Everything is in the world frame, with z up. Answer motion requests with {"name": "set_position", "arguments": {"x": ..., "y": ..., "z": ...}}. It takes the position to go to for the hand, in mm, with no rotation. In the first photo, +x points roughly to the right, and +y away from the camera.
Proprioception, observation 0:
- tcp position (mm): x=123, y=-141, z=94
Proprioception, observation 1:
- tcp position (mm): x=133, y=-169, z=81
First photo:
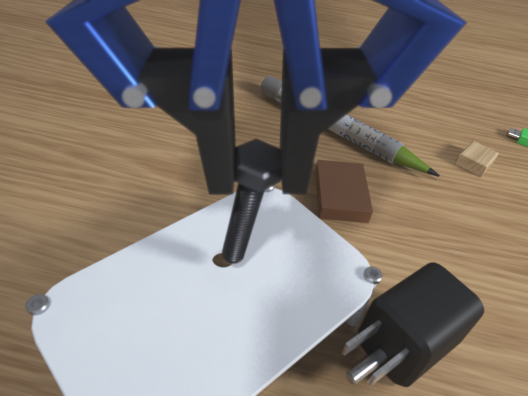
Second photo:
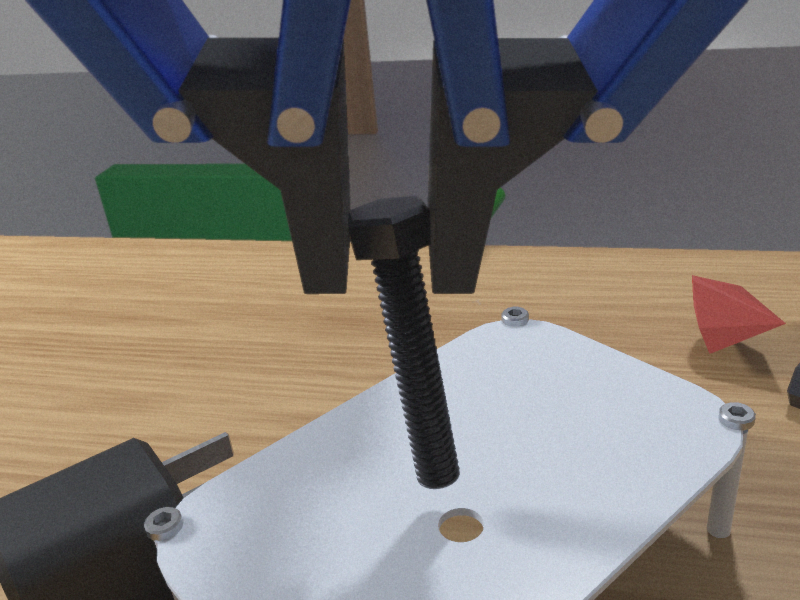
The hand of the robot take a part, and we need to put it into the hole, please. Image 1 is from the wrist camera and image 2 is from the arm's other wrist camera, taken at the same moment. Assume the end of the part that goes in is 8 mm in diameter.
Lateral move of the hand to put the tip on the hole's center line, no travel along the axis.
{"name": "set_position", "arguments": {"x": 129, "y": -165, "z": 81}}
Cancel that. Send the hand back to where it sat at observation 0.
{"name": "set_position", "arguments": {"x": 123, "y": -141, "z": 94}}
